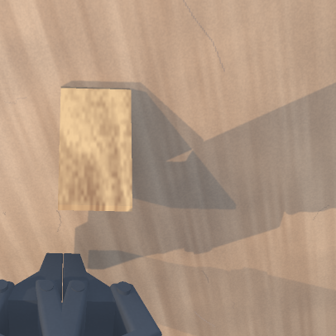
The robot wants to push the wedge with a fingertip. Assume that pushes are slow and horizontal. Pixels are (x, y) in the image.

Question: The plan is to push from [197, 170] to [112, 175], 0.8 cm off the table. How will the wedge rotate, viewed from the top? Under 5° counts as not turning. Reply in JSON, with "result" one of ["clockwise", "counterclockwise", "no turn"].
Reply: {"result": "clockwise"}
